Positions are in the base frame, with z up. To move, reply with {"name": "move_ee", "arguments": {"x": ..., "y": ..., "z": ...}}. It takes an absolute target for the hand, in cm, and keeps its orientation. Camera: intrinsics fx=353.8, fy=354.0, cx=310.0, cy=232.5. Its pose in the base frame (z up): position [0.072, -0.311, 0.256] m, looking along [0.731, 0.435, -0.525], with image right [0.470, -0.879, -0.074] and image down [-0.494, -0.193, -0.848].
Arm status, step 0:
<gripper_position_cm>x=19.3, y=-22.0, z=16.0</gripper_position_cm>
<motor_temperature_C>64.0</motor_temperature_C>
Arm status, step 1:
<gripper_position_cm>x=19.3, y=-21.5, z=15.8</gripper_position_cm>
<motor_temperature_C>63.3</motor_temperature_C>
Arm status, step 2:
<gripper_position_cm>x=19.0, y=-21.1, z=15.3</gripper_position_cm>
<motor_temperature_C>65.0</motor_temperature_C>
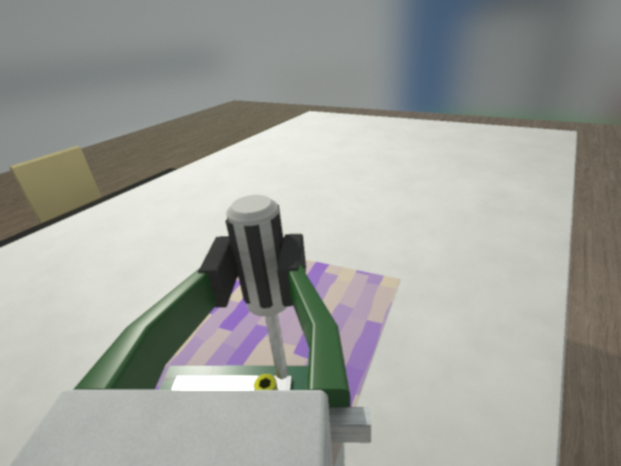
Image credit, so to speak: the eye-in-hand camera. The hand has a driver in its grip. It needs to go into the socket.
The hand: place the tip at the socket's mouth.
{"name": "move_ee", "arguments": {"x": 18.1, "y": -20.3, "z": 15.1}}
